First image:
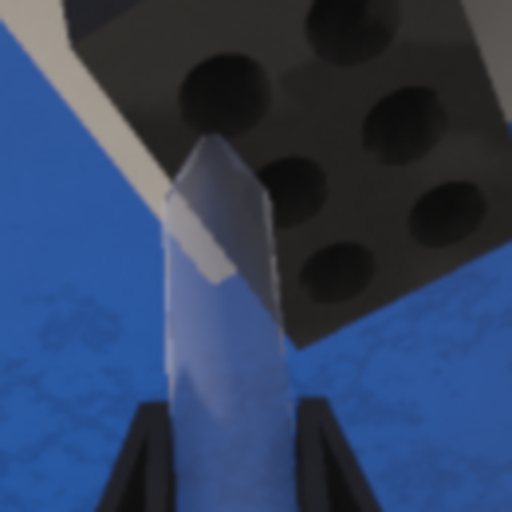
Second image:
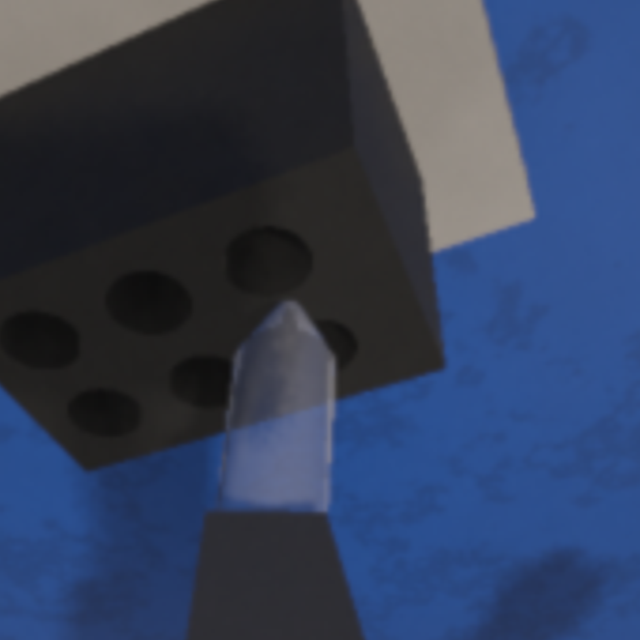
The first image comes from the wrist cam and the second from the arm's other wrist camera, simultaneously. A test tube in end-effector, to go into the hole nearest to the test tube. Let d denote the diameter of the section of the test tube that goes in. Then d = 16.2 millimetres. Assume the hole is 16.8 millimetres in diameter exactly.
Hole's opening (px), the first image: [225, 97]
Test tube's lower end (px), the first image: [211, 144]
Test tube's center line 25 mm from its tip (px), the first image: [219, 258]
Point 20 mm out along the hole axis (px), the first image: [248, 167]
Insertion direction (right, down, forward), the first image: [-0.19, -0.77, 0.60]
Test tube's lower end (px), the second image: [289, 310]
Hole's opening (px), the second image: [267, 262]
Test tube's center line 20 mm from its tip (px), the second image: [282, 389]
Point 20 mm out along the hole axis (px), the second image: [269, 345]
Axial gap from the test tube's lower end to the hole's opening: 17.1 mm
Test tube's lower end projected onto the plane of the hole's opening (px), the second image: [287, 240]
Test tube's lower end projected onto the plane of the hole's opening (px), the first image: [193, 85]
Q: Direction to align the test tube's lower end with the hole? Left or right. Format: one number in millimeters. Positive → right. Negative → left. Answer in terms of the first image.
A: 4.5
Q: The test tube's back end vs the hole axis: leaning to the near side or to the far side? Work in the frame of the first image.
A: Far side
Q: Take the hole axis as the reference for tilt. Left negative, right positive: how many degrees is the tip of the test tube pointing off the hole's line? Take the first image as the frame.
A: 9°
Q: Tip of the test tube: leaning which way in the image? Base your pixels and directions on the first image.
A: Right
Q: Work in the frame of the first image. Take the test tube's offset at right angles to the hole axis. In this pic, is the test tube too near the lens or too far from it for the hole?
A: Too near
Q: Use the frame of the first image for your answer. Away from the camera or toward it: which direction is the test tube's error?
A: Toward the camera.
